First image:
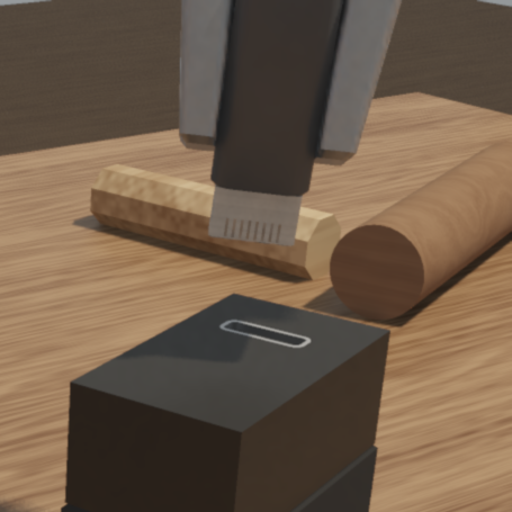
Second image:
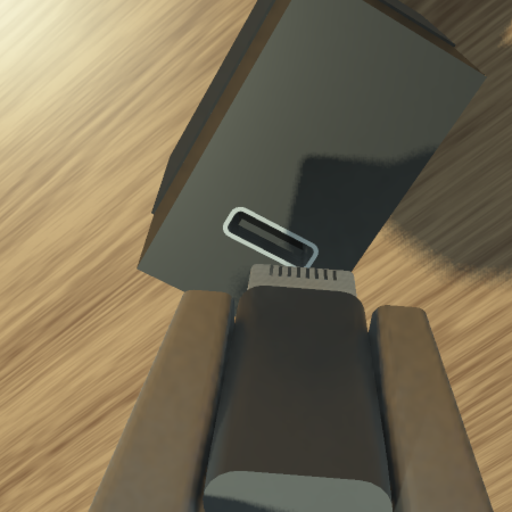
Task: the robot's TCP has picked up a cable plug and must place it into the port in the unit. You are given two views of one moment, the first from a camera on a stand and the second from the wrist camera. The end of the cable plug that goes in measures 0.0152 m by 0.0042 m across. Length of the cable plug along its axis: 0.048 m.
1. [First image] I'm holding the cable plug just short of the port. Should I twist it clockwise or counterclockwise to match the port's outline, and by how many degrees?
Clockwise, 26 degrees.
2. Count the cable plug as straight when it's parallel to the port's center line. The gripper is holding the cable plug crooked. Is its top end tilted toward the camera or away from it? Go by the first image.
toward
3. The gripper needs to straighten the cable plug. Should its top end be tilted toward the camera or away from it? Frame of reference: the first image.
away
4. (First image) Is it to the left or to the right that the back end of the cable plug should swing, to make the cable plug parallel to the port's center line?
Left
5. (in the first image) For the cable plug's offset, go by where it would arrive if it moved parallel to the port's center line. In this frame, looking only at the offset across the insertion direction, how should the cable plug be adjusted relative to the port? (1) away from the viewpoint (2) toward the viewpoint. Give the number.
1
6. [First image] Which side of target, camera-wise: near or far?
Near.
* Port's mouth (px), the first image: (264, 333)
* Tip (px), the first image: (250, 238)
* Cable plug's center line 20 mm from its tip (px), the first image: (268, 129)
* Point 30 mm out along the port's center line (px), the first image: (280, 175)
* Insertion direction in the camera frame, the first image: [0.00, 0.91, 0.42]
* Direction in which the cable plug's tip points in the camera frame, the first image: [-0.05, 0.87, 0.48]
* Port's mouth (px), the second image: (271, 239)
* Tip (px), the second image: (301, 279)
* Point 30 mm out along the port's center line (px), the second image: (273, 335)
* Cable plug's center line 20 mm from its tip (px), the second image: (300, 348)
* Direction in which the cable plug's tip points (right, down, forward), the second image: [0.03, -0.33, 0.94]
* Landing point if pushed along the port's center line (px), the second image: (296, 225)
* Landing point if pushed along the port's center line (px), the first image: (241, 337)
